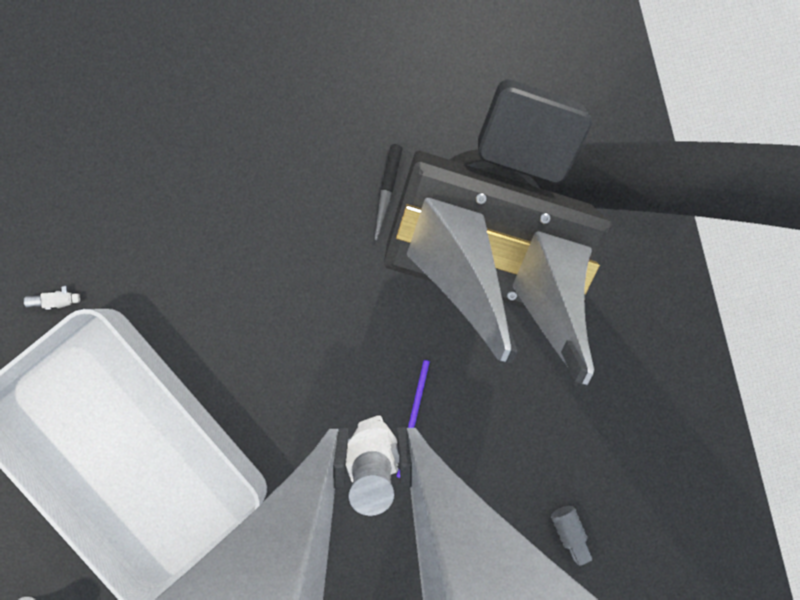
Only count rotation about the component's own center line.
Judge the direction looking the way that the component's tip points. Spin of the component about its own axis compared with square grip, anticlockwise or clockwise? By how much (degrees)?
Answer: 20.2° anticlockwise
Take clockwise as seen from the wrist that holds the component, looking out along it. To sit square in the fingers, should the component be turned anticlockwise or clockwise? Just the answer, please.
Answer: Clockwise
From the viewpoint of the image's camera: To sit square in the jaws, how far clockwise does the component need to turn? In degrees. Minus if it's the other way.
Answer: +20.2
